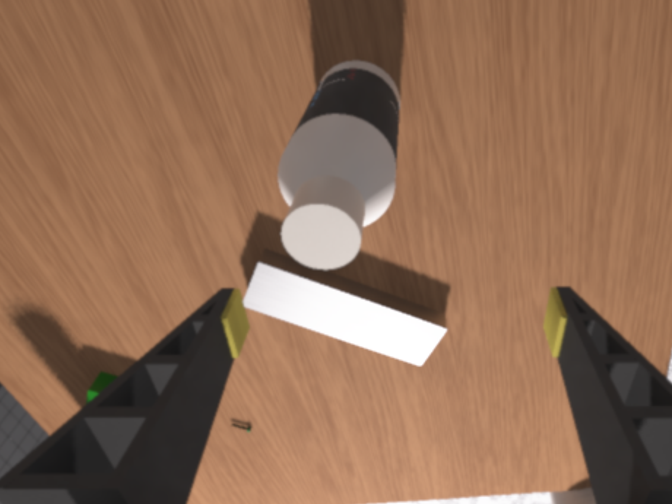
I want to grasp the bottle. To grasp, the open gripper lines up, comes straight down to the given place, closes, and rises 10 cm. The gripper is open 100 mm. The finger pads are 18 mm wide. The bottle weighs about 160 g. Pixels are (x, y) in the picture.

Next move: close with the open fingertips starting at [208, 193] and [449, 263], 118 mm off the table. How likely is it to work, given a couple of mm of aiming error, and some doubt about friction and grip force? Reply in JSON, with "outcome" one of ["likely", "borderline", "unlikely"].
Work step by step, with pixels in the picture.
Way in: clear.
The fingers overlap it by 21 mm from their tips.
Width at the pads: 27 mm
Once gripped, the pads press on it about 5° from head-on.
Weight: about 160 g
Center of mass: [346, 144], 8 mm horizontally from the middle of where it's gripped
The pads can hold that.
Answer: {"outcome": "likely"}
